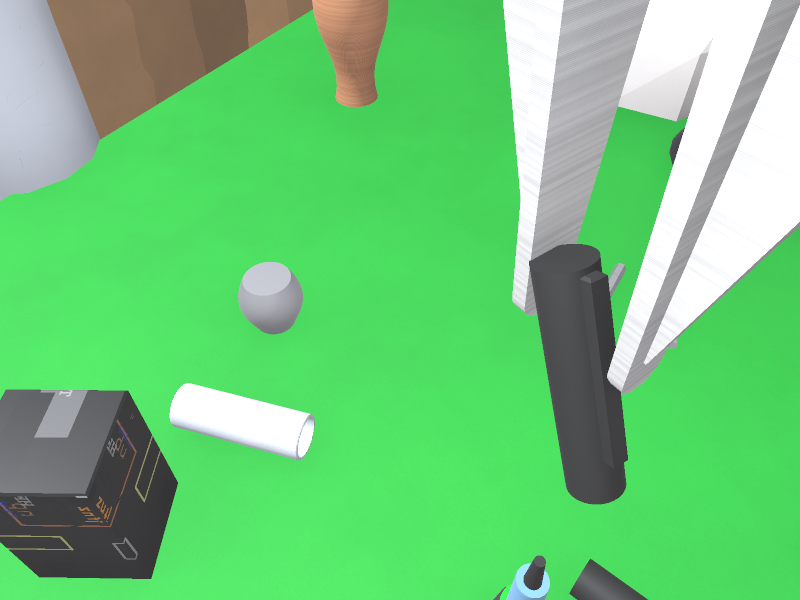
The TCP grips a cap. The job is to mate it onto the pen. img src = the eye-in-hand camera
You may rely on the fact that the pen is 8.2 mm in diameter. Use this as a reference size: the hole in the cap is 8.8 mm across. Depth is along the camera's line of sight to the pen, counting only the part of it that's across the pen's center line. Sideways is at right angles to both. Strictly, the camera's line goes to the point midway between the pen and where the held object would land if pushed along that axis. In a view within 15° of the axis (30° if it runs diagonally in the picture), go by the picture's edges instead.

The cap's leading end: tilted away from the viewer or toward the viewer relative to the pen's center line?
Toward
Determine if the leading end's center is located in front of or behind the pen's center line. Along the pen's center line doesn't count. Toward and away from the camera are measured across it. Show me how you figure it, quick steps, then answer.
Leading end at [595, 483], pen at [539, 561]
Gap along the axis ≈ 17.2 mm
Pushed straight on, it lands at [578, 522]
Its miss has a component of 52.4 px away from the viewer
Scale that way ≈ 4.42 px/mm
Offset = 52.4 / 4.42 = 11.9 mm
=> Behind
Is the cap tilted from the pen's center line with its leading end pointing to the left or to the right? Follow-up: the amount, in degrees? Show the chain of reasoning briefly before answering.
Leading end at [595, 483]
30 mm back along its center line: [577, 354]
If it were straight, that would be at [634, 394]
The difference has a component of 69.1 px to the left
At about 6.3 px/mm, that's 69.1 / 6.3 = 11.0 mm
Its upper end leans asin(11.0 / 30) = 22° that way, so its leading end points to the right
=> Right, 22°
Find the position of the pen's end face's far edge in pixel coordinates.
[542, 556]
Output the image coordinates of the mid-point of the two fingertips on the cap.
[579, 341]
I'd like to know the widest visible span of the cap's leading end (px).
60 px
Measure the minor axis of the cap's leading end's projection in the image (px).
42 px
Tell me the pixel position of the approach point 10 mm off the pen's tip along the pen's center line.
[547, 540]
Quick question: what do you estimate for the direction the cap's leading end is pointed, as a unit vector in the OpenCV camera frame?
[0.23, 0.88, 0.41]
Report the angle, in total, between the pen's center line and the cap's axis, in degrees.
24°
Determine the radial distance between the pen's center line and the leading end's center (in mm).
12.6 mm
